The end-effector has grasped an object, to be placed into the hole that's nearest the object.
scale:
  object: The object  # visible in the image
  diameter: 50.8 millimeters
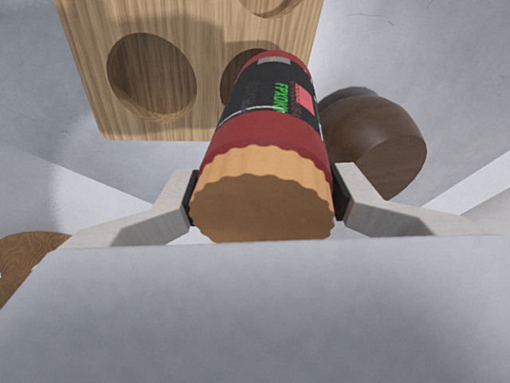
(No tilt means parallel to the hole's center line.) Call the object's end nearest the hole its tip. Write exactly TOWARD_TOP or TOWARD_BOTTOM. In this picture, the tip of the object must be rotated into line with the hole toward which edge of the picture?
TOWARD_BOTTOM

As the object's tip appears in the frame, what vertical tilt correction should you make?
Tip tilted down

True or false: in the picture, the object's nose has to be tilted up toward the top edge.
False

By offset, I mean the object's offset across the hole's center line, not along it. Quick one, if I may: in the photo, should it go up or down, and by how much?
Down, 2.5 mm

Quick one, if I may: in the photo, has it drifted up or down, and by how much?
Up, 2.5 mm

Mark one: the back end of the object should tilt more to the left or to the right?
right

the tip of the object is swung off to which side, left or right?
right

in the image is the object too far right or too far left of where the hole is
too far right
